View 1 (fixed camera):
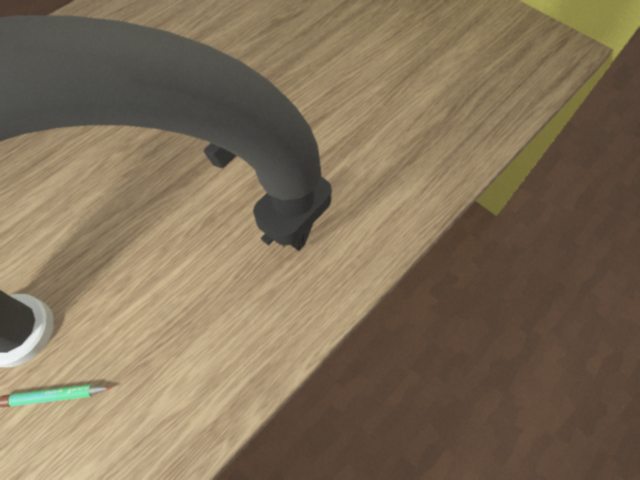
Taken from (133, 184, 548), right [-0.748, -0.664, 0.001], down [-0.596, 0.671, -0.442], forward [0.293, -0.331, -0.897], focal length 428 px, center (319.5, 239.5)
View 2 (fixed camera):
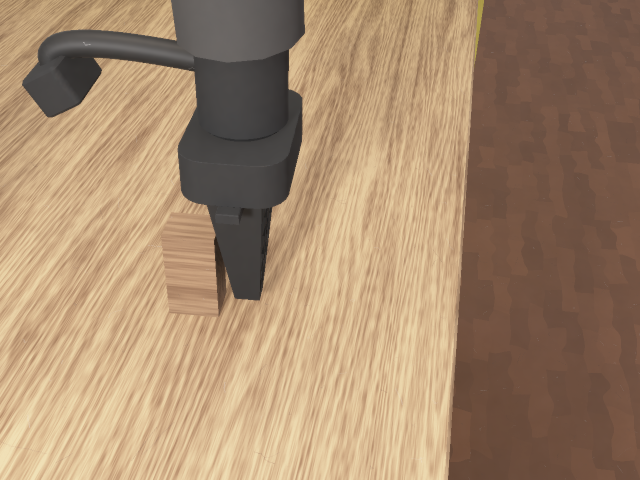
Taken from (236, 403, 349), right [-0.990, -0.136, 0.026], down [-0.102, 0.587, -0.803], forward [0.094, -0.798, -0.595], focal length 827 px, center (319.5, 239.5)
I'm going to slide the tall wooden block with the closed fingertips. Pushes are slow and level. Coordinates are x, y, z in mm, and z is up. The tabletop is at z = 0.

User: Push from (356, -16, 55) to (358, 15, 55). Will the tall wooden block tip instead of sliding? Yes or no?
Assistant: Yes
